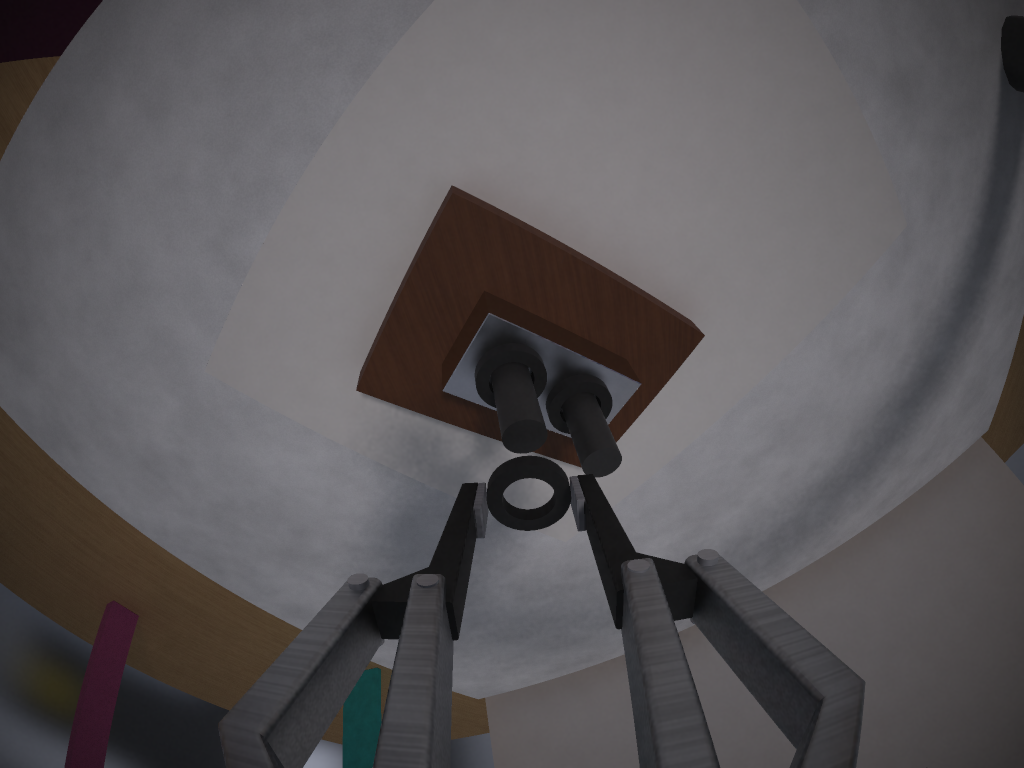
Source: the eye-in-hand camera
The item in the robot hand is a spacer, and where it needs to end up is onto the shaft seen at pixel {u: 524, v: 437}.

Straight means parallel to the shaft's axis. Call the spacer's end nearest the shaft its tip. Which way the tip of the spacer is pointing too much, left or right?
It points too much to the right.
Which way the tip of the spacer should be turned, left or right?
It should be turned to the left.
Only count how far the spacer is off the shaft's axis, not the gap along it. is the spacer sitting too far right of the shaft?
no
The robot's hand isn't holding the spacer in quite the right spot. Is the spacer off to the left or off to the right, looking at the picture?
It's off to the left.
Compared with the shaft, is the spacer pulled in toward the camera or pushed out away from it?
Pushed out
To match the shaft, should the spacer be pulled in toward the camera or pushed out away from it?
Pulled in
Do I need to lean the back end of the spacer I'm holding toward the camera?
No.
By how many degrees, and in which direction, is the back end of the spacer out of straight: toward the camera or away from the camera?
13°, toward the camera
